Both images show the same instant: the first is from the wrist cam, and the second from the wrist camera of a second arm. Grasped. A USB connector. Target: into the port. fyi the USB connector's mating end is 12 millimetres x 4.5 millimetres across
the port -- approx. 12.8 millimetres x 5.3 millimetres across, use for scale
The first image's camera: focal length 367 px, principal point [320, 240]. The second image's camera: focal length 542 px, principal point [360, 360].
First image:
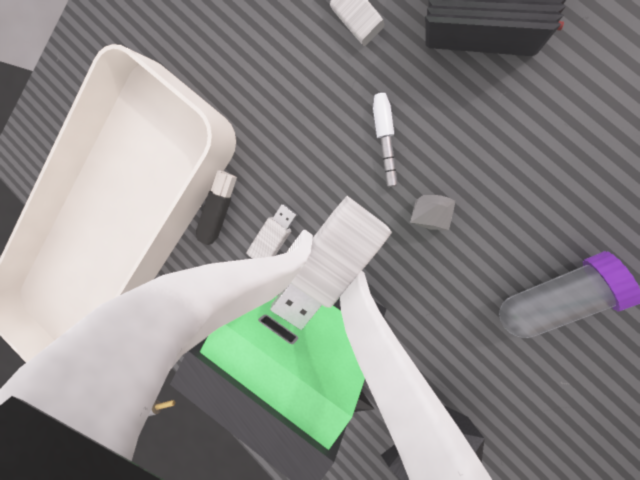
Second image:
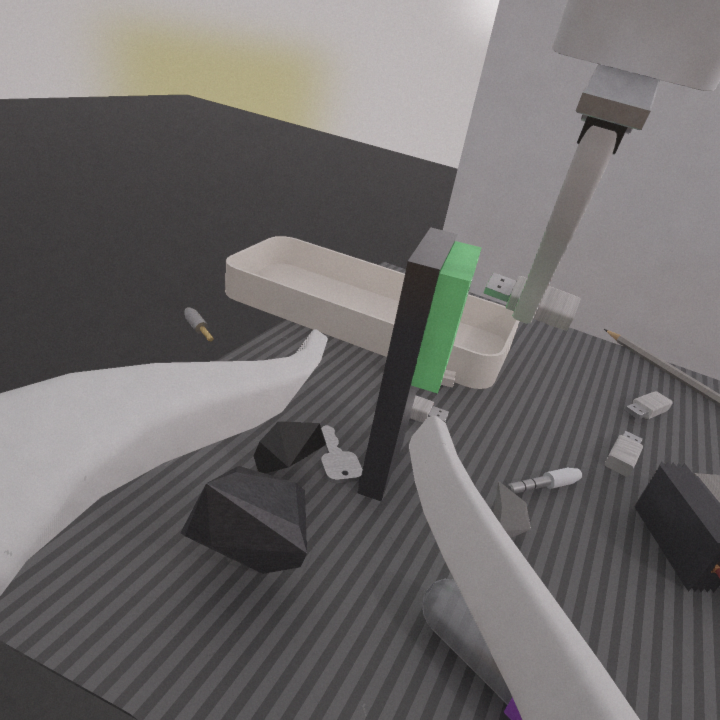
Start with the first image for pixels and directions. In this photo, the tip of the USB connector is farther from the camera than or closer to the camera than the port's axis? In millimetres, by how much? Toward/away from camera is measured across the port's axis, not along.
5.0 mm closer

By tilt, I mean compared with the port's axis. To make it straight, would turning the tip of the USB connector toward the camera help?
No

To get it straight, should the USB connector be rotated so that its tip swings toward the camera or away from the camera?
Away from the camera

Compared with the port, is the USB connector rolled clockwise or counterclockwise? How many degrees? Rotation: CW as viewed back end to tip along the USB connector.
19° counterclockwise
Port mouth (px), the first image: [278, 329]
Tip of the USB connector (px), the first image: [286, 317]
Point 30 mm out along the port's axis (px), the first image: [322, 255]
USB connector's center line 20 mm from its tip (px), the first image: [324, 269]
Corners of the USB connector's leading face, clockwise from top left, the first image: [271, 303], [301, 323], [301, 331], [269, 310]
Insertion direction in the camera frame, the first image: [-0.49, 0.83, 0.26]
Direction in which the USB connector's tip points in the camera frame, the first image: [-0.60, 0.77, 0.22]
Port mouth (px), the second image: [469, 287]
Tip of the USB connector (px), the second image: [488, 282]
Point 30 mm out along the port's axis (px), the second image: [531, 303]
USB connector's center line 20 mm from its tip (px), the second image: [528, 297]
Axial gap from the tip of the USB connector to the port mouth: 7.8 mm
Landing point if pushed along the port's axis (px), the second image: [472, 278]
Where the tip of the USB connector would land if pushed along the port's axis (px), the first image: [274, 336]
